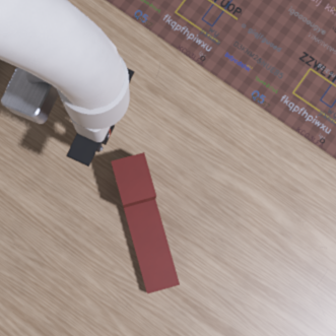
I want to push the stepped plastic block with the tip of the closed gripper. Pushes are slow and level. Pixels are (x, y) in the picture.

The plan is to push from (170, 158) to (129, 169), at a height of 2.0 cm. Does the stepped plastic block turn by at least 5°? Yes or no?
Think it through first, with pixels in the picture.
In the picture, it goes mostly left.
The center of mass is at (140, 207).
The push's line passes above the center of mass.
Pushing left, above the center of mass, turns it counterclockwise.
Answer: Yes
